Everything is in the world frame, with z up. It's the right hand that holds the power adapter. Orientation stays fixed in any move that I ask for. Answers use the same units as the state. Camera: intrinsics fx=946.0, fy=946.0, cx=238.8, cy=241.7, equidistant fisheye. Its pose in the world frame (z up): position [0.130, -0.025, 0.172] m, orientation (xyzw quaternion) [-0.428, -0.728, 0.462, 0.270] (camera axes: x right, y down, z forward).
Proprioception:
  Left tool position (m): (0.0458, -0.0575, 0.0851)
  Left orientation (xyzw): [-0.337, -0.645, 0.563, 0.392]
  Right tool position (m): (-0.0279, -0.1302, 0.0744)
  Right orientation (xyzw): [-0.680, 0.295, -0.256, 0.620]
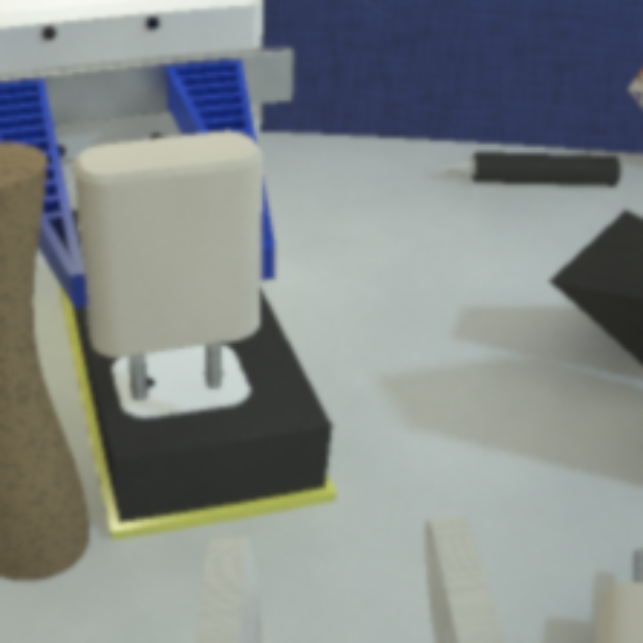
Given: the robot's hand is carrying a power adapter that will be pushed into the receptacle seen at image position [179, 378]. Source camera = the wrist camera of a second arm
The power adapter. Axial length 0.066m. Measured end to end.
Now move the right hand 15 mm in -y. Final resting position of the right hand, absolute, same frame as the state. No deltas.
(-0.0279, -0.1452, 0.0744)
